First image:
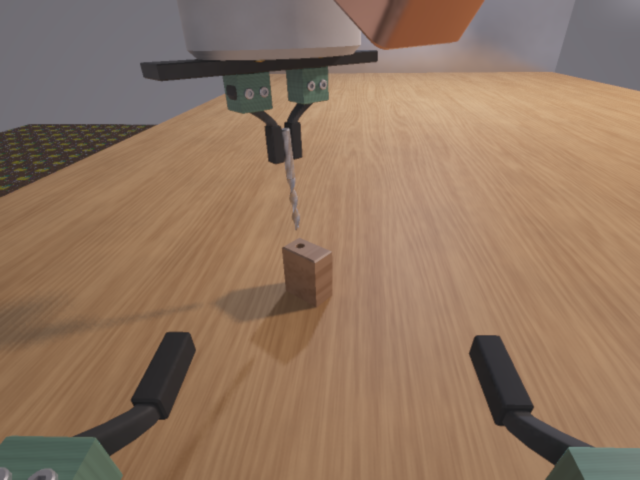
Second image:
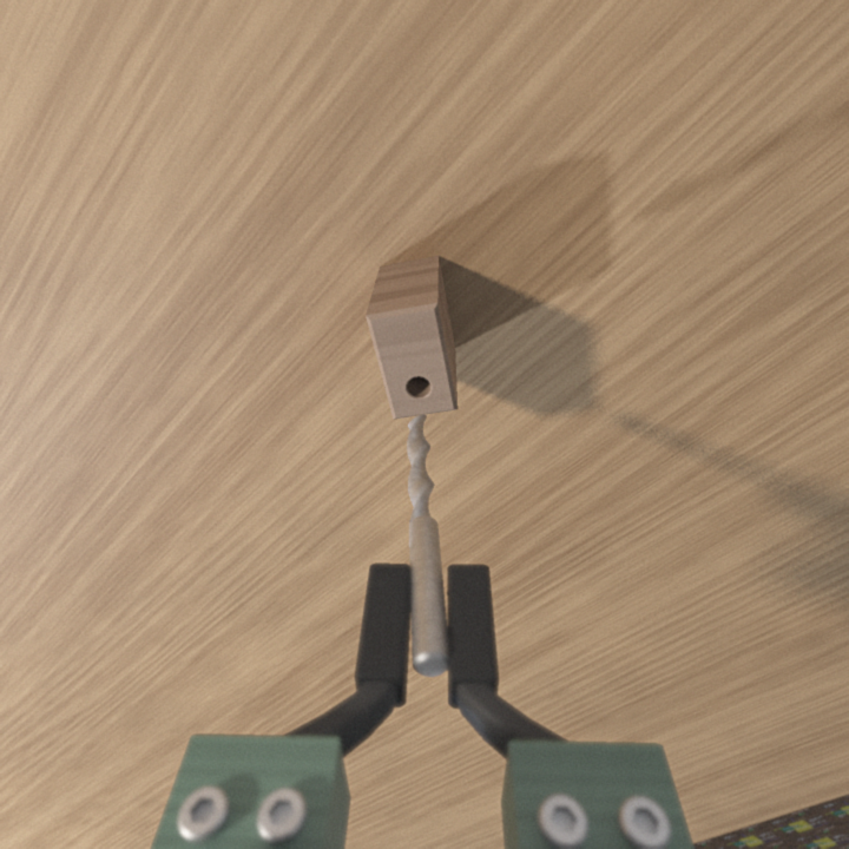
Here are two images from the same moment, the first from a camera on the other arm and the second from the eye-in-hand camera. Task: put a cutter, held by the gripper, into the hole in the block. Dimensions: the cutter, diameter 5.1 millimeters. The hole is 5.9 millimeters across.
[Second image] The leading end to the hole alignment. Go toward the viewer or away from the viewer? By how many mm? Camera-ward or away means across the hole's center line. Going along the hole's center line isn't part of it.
2 mm toward
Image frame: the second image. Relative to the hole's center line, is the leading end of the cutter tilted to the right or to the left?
Left
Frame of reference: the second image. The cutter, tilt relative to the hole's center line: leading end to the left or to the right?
Left
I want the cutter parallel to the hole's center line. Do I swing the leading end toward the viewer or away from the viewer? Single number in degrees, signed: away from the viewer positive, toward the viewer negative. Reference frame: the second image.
-1
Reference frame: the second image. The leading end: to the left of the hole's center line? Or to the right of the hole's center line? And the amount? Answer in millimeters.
0 mm
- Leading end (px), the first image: (297, 228)
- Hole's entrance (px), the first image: (299, 245)
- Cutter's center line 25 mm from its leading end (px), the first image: (292, 192)
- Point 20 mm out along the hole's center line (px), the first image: (298, 218)
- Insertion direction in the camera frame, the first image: [0.01, 0.85, 0.52]
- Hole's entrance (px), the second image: (418, 387)
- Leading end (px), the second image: (417, 421)
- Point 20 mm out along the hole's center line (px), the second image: (415, 434)
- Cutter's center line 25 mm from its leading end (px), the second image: (421, 491)
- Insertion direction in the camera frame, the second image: [0.03, -0.55, 0.83]
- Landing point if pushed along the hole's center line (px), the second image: (419, 394)
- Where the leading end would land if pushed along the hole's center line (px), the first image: (298, 244)
